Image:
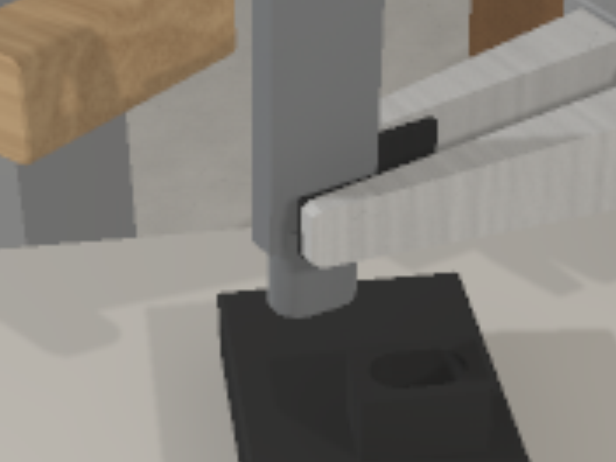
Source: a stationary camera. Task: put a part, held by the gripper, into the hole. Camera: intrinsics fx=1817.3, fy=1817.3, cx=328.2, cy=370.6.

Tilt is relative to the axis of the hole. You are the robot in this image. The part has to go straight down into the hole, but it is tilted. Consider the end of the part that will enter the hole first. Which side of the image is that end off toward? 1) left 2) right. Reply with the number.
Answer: 1

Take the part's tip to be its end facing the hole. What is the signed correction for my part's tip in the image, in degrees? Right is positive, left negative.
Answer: 2°

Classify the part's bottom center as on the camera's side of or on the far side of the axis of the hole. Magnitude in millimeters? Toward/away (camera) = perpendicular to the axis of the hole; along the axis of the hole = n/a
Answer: far side, 2.1 mm

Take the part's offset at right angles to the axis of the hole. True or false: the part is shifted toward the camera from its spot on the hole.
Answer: False

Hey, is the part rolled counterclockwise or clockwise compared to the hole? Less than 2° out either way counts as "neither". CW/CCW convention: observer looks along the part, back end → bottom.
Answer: counterclockwise

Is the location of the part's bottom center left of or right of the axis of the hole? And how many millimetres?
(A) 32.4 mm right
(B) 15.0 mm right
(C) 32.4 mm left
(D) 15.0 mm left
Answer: D

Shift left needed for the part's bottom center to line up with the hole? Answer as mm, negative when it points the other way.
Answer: -15.0

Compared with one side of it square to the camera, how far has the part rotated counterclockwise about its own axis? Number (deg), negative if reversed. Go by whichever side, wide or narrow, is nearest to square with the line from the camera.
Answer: +31

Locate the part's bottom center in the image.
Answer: [312, 298]

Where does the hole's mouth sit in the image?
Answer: [418, 368]

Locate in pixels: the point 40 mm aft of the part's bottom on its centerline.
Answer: [317, 34]

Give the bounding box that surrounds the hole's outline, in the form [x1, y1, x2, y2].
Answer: [369, 349, 467, 388]

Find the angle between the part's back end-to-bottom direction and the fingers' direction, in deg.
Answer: 88°

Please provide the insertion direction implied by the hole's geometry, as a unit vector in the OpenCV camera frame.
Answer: [0.01, 0.82, 0.58]

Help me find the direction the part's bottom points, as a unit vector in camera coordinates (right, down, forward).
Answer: [-0.02, 0.82, 0.57]

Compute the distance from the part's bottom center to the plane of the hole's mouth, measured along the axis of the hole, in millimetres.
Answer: 10.5 mm

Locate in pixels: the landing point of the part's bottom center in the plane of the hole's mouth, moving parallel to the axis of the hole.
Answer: [313, 360]
